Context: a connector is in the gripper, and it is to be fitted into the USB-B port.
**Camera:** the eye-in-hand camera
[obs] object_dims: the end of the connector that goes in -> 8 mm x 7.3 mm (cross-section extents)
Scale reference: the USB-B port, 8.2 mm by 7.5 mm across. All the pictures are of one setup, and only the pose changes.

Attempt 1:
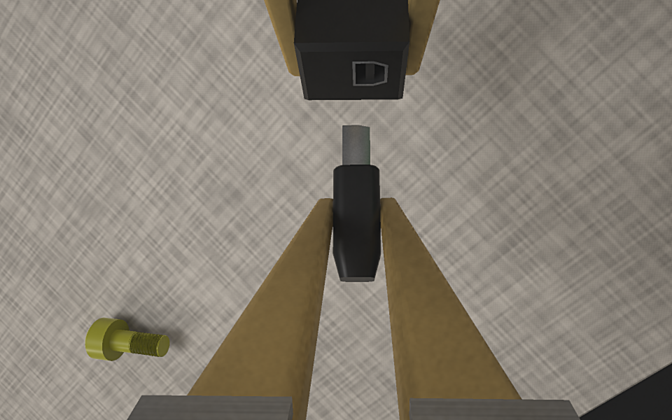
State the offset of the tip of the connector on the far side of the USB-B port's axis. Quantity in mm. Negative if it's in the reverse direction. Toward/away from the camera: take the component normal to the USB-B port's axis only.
+12

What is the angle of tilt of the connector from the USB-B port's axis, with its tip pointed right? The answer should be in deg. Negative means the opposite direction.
-1.0
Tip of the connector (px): [356, 131]
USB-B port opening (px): [370, 73]
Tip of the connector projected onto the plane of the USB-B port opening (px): [356, 101]

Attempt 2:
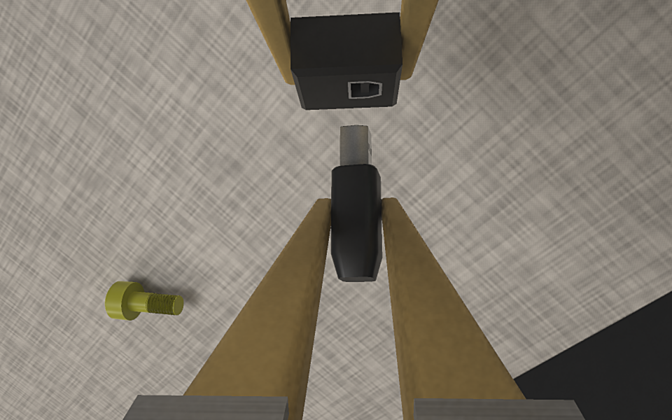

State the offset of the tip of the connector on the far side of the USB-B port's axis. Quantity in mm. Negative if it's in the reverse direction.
+5

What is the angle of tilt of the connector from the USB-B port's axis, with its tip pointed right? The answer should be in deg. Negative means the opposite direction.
+1.3
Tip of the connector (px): [356, 131]
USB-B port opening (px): [365, 89]
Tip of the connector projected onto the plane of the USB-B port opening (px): [355, 98]

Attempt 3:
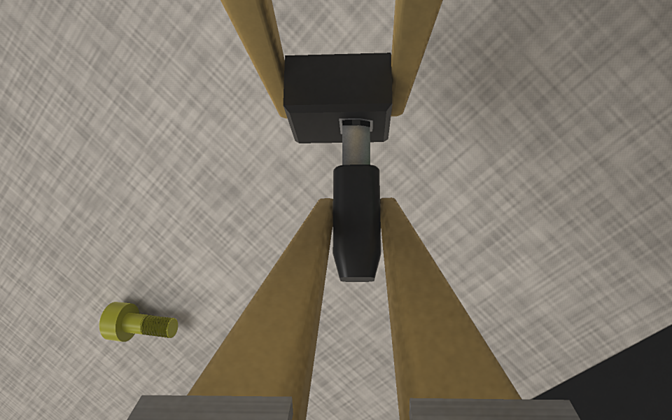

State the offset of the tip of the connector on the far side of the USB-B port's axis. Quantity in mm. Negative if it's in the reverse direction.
0

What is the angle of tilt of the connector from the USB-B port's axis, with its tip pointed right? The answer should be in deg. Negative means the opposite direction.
0.0
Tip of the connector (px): [356, 131]
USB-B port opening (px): [356, 126]
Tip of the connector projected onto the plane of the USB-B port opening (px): [356, 126]

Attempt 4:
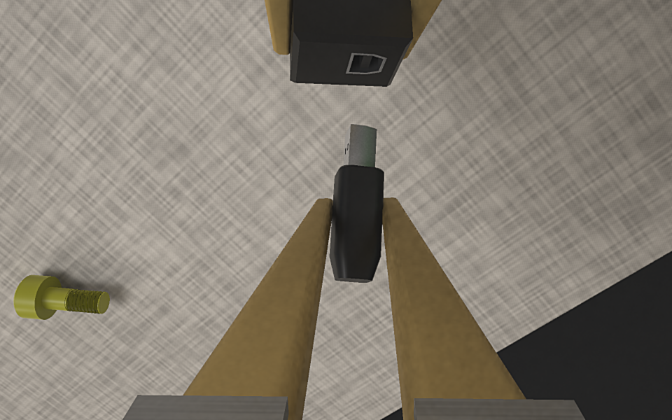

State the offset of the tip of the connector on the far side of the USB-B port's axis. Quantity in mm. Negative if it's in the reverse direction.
+13

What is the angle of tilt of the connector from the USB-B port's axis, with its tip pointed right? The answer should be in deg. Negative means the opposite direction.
+4.8
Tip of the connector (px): [361, 130]
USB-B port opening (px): [366, 64]
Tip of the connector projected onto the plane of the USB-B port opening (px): [359, 89]
